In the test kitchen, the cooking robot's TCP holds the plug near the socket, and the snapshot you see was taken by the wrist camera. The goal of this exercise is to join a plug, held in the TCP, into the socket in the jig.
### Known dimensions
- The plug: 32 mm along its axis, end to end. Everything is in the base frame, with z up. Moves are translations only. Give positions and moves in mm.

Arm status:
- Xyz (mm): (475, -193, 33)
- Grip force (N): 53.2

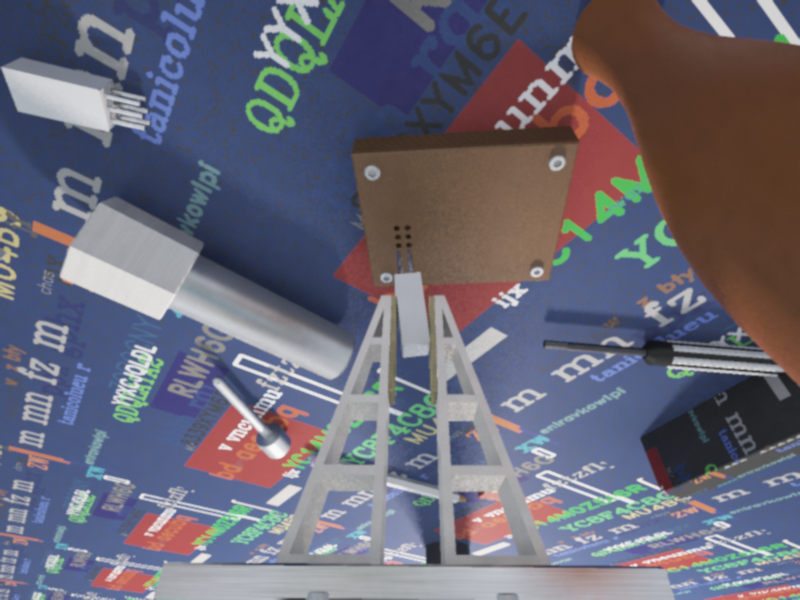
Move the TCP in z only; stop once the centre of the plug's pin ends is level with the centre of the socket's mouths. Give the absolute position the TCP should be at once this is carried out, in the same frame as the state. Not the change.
(475, -193, 27)
